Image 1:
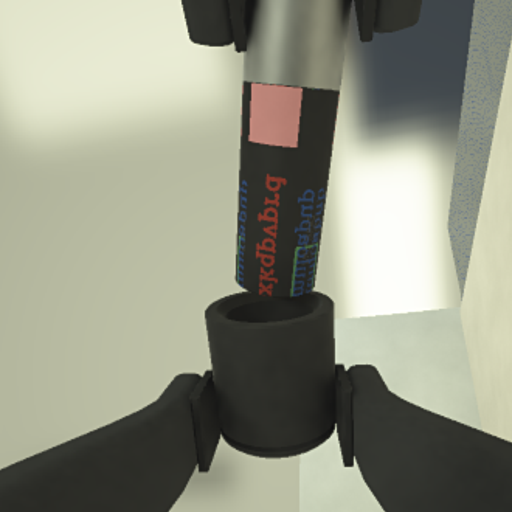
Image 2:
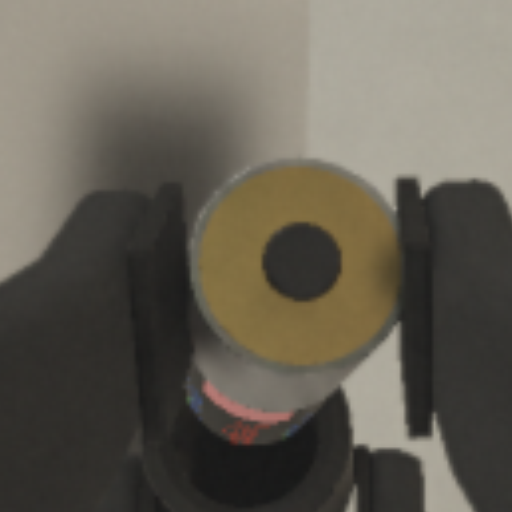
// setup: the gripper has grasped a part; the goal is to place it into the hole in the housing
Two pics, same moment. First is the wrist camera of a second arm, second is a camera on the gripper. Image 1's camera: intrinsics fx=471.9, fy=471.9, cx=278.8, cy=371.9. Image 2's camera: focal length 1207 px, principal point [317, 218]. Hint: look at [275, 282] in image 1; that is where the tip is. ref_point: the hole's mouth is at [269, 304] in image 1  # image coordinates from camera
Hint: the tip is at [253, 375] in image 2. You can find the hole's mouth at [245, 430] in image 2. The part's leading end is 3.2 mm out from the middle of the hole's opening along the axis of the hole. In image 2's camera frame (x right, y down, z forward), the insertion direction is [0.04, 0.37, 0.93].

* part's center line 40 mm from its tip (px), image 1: [292, 78]
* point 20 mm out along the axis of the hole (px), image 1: [261, 209]
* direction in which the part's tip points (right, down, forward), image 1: [-0.08, 0.85, 0.53]
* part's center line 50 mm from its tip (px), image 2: [285, 300]
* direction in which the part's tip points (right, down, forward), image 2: [-0.11, 0.26, 0.96]
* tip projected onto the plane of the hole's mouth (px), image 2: [255, 381]
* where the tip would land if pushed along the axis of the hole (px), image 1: [276, 295]
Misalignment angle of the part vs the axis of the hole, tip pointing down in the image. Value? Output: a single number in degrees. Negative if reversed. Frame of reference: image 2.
-6
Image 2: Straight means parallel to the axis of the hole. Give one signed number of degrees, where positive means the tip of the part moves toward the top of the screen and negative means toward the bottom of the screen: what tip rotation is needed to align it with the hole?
-6
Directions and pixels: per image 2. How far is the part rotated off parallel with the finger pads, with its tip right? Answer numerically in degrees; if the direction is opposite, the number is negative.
-9
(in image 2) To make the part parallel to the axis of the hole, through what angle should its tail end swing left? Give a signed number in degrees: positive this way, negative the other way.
9
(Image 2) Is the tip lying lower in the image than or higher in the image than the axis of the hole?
higher
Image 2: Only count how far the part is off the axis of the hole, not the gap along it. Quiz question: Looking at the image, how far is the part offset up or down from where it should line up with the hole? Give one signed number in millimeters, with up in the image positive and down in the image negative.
+7 mm
